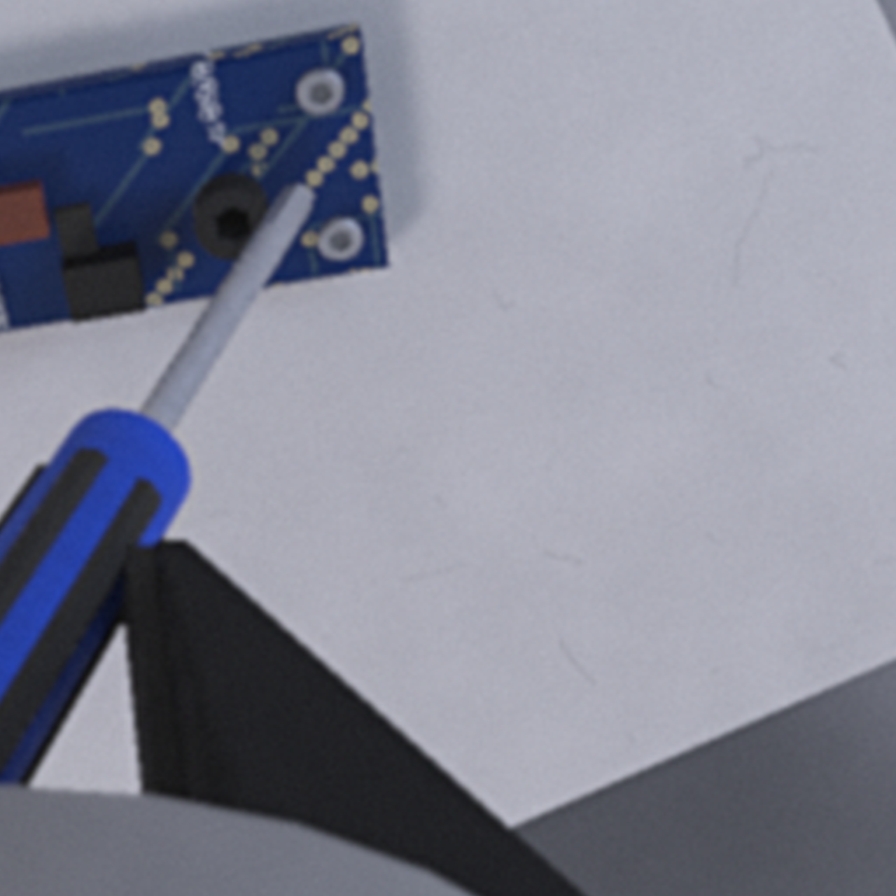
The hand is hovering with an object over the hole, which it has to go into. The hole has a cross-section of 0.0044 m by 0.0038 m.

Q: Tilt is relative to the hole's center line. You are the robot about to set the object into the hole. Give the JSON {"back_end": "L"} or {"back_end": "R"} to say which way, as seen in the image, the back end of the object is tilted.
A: {"back_end": "L"}

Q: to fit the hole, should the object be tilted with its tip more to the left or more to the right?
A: left

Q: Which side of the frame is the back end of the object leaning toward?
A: Left

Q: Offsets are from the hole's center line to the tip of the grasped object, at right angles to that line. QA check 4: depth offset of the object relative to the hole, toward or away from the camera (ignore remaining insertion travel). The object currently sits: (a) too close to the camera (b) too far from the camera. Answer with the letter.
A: a

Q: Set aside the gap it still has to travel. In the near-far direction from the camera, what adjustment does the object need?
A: Move it farther from the camera.

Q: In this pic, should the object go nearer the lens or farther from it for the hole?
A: Farther

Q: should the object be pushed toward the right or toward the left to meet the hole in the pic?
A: toward the left

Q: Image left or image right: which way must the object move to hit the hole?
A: Image left

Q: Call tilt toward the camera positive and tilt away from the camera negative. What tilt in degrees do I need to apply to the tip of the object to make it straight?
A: -2.1°
